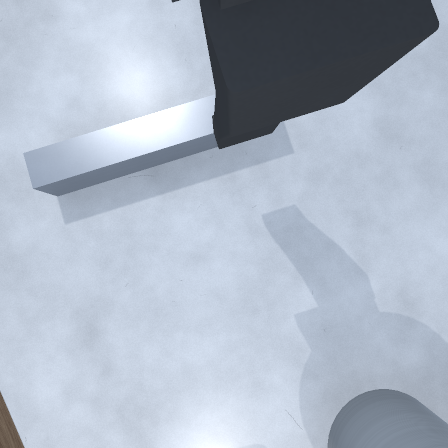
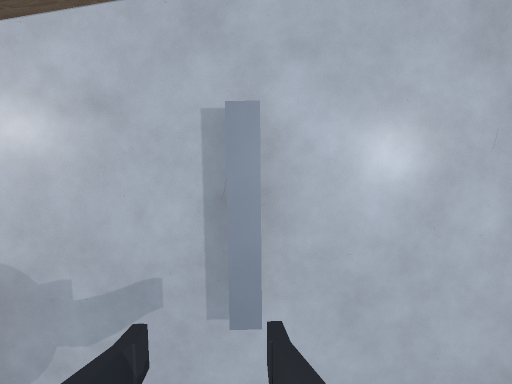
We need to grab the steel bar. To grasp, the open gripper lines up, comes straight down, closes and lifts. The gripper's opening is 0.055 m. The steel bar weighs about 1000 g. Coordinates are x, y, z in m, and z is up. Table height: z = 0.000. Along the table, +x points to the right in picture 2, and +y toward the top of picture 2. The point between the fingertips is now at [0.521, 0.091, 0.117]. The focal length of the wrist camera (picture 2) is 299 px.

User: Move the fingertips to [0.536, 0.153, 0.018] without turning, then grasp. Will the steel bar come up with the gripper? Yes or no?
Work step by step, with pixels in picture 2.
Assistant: Open fingertips: [208, 192] and [279, 191]
Their height above the table: 0.018 m
Way in: clear.
The fingers overlap it by 0.013 m from their tips.
Width at the pads: 0.024 m
Once gripped, the pads press on it head-on.
Weight: about 1000 g
Center of mass: [244, 215], 0.019 m horizontally from the middle of where it's gripped
The pads can hold that.
Answer: Yes

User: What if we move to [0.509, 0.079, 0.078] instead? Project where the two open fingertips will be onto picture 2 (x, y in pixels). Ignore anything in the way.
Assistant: [152, 325] and [244, 323]

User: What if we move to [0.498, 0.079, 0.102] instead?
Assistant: [115, 352] and [222, 350]

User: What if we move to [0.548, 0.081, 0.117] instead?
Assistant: [208, 365] and [325, 362]

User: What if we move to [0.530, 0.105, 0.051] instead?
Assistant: [194, 267] and [275, 266]

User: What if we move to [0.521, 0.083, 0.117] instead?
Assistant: [149, 362] and [266, 359]

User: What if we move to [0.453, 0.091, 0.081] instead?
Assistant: [51, 309] and [146, 307]

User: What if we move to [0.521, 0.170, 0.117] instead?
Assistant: [142, 176] and [267, 175]

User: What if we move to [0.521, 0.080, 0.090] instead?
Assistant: [165, 336] and [264, 334]
